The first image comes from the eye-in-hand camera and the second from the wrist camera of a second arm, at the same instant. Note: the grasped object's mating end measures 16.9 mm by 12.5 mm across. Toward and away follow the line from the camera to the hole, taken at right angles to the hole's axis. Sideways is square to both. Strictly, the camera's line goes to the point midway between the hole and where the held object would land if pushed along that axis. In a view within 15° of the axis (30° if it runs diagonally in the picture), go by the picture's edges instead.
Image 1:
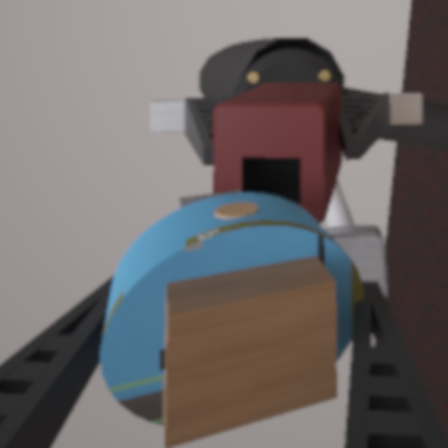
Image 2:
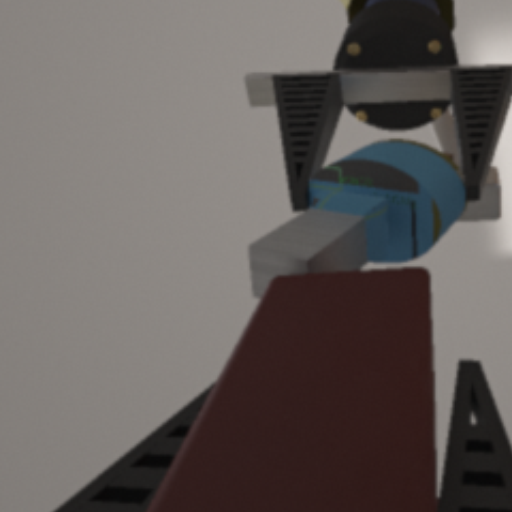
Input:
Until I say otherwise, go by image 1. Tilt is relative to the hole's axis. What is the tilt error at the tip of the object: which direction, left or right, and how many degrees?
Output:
Left, 25°
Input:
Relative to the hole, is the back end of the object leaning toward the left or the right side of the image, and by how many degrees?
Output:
Toward the right side, 25 degrees
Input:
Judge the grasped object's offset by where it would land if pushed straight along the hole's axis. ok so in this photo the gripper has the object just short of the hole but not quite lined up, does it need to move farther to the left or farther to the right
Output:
farther to the right
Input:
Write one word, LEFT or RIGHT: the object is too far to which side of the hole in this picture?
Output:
LEFT
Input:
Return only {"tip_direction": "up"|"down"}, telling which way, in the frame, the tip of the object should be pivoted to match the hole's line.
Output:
{"tip_direction": "up"}
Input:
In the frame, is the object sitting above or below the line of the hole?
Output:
Below
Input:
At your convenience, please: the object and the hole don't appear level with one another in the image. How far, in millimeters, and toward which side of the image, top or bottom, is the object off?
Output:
Toward the bottom, 9 mm
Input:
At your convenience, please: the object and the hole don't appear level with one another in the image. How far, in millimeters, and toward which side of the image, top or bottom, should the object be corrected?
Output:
Toward the top, 9 mm
